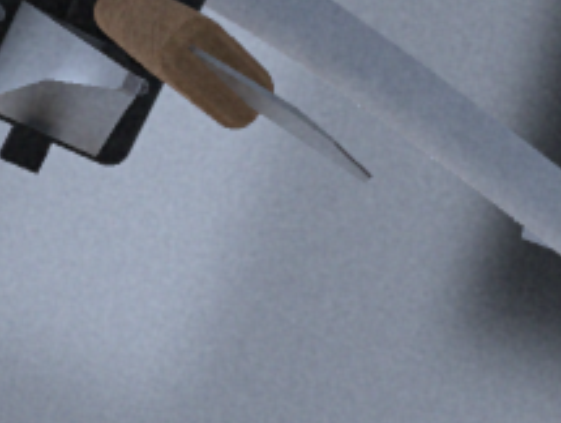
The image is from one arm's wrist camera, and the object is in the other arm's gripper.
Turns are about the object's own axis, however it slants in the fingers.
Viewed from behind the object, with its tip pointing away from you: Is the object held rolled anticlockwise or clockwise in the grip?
anticlockwise
